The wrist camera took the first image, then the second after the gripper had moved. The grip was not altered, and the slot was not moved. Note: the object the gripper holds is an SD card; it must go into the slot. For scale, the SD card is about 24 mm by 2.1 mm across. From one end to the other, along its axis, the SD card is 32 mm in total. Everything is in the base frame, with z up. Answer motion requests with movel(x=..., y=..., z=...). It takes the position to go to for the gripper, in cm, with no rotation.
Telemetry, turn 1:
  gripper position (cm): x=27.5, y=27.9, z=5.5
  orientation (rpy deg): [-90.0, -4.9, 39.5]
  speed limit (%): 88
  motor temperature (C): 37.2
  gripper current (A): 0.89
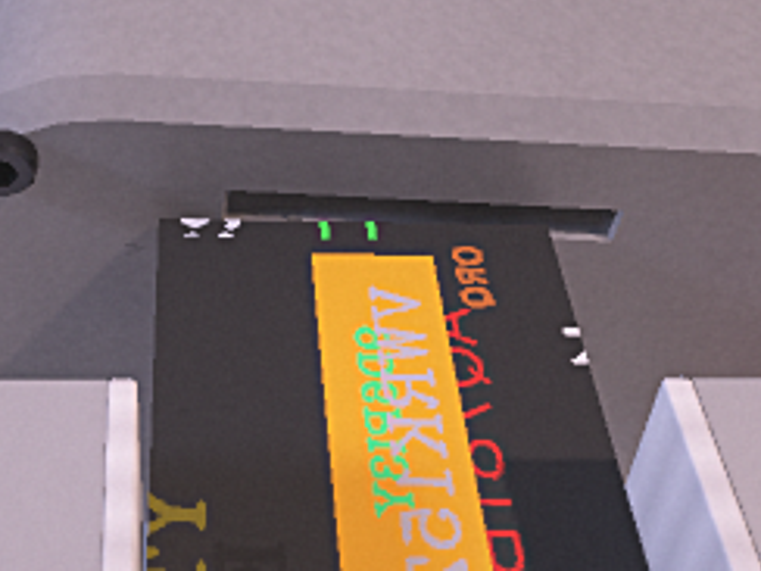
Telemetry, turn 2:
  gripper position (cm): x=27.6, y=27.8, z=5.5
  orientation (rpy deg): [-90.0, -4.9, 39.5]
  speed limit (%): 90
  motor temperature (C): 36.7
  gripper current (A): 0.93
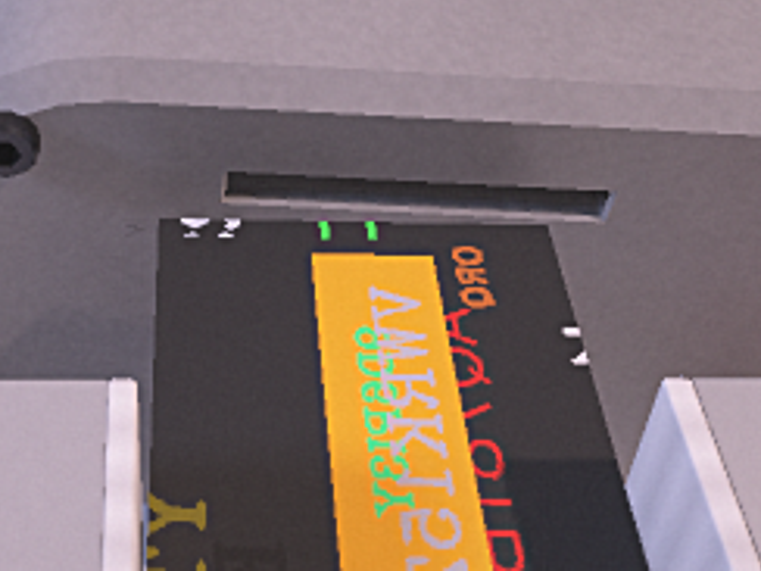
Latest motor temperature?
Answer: 36.7 C
